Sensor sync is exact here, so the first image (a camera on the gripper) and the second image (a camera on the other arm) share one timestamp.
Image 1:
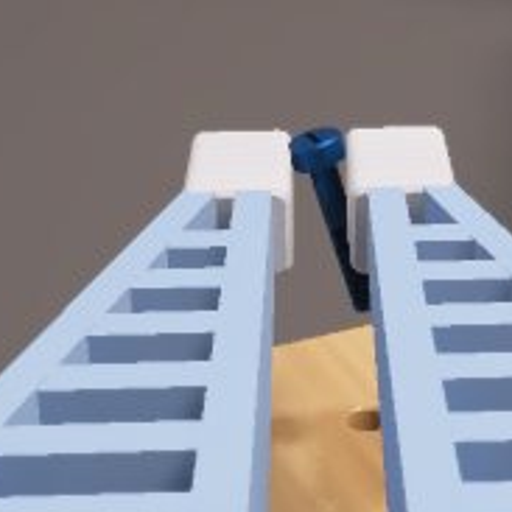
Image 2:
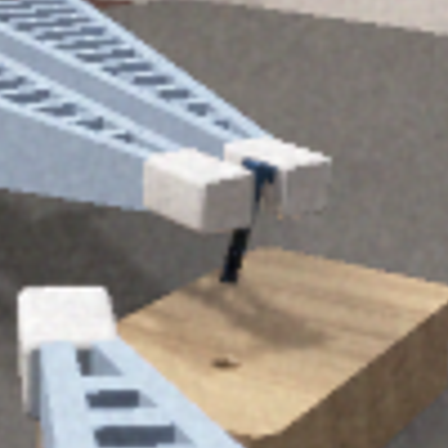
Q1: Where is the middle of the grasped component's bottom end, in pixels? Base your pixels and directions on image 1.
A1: (367,306)
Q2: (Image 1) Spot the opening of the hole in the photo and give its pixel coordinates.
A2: (368,418)
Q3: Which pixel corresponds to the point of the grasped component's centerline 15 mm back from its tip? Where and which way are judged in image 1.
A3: (325,177)
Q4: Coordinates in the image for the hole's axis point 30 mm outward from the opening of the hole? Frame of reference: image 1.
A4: (364,160)
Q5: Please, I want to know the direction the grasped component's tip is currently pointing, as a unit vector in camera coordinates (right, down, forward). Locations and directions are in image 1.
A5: [0.28, 0.90, 0.34]
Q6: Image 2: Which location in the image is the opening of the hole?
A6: (226,363)
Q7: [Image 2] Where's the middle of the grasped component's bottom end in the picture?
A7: (227,282)
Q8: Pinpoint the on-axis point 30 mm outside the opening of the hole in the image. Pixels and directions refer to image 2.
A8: (231,180)
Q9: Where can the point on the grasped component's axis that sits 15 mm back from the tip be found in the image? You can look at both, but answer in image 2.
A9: (252,189)
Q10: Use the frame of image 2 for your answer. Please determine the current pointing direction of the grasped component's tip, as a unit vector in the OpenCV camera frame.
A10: [-0.23, 0.94, 0.25]
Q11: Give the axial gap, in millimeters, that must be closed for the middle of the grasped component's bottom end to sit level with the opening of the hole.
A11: 13.6 mm
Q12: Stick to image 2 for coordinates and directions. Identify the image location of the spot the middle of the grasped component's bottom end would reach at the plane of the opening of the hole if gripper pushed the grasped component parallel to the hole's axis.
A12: (225,362)
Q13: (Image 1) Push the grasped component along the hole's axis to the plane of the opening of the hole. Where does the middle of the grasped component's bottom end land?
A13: (368,418)
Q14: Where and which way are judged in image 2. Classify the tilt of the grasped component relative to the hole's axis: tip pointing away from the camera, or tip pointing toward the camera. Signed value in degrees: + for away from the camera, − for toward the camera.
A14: -8.4
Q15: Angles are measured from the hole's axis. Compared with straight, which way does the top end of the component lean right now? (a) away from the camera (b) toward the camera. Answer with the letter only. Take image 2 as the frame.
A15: a
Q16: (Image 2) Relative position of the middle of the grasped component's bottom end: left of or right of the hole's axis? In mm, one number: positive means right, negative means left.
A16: -0.2
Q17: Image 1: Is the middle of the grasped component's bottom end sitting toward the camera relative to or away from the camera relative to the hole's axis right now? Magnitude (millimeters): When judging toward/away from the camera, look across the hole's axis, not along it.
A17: toward, 0.2 mm
